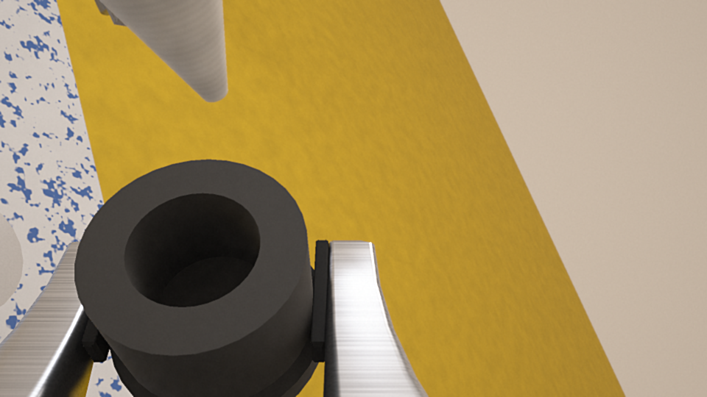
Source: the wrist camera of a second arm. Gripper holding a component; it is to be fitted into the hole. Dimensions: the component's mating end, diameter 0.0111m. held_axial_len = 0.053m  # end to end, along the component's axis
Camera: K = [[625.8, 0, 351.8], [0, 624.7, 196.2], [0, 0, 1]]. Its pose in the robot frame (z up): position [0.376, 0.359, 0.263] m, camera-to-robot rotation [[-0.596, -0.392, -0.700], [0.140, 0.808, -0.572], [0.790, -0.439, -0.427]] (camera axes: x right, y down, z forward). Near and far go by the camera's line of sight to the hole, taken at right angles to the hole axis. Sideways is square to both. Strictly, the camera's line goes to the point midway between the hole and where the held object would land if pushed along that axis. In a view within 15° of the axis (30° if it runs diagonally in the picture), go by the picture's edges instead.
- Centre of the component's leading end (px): (215, 93)
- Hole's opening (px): (192, 246)
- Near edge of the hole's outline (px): (208, 302)
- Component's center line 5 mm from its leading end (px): (193, 47)
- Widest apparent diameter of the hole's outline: 139 px
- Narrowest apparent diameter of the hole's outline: 110 px
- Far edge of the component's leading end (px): (212, 85)
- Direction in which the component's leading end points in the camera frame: [0.18, 0.61, 0.77]
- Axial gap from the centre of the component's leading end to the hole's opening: 25 mm
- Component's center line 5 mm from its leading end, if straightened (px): (204, 47)
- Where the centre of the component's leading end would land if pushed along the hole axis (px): (252, 249)
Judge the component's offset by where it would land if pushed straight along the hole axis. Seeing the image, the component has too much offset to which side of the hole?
The right
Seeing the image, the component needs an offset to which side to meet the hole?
The left
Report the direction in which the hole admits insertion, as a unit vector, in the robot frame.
[-0.80, 0.03, -0.61]
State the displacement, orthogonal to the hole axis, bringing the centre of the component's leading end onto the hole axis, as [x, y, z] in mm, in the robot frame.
[4.2, -1.4, -5.6]
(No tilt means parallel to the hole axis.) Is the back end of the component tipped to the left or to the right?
left
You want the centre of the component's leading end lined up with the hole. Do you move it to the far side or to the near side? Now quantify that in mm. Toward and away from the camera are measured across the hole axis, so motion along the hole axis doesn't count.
Far side, 3 mm
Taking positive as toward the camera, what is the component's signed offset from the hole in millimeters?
+3 mm
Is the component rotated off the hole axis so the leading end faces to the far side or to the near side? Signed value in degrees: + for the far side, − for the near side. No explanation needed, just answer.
-5
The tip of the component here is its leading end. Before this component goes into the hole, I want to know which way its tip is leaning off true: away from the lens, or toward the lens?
Toward the lens
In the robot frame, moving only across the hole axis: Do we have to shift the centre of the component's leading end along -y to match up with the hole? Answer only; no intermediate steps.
Yes
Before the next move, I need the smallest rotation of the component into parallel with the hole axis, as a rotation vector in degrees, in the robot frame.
[-2, -10, 2]
